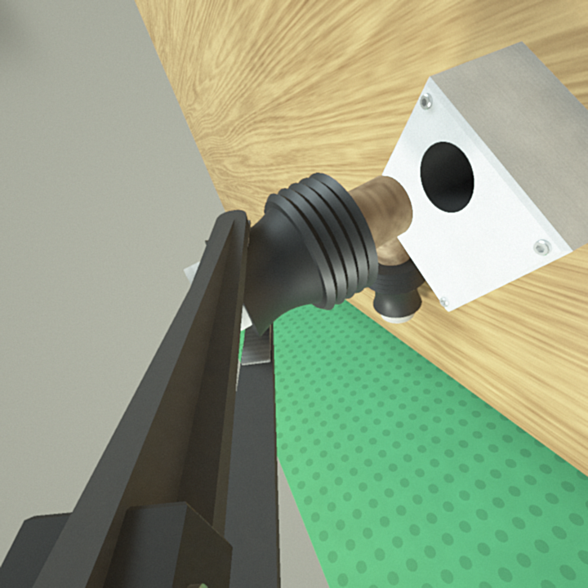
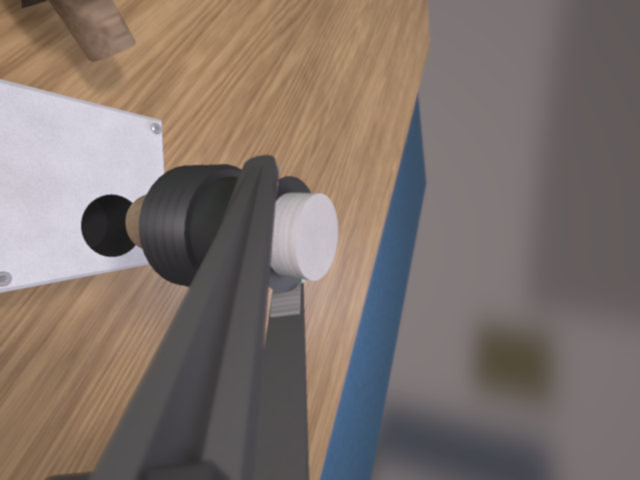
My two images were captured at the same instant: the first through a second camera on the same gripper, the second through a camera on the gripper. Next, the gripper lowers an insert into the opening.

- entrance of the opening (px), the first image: (444, 179)
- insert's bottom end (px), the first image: (391, 204)
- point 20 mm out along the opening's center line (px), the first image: (405, 197)
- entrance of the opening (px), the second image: (114, 225)
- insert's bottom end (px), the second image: (152, 222)
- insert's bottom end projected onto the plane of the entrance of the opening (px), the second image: (115, 220)
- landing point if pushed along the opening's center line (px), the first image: (440, 182)
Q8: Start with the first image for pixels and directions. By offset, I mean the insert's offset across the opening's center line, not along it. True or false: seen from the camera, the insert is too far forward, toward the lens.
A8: False
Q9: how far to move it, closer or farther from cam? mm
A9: closer, 2.7 mm
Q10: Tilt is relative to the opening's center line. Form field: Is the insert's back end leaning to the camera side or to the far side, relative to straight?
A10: The back end leans 2° to the camera side.
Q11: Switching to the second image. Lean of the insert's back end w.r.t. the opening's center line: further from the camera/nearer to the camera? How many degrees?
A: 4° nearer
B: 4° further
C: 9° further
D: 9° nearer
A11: A
